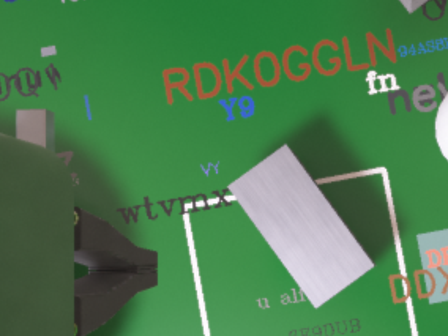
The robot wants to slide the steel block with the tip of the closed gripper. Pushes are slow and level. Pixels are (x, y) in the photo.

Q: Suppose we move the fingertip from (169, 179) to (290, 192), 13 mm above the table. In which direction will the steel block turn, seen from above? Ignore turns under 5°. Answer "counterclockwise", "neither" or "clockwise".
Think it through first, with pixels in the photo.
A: In the photo, it goes mostly right.
The center of mass is at (304, 227).
The push's line passes above the center of mass.
Pushing right, above the center of mass, turns it clockwise.
Answer: clockwise
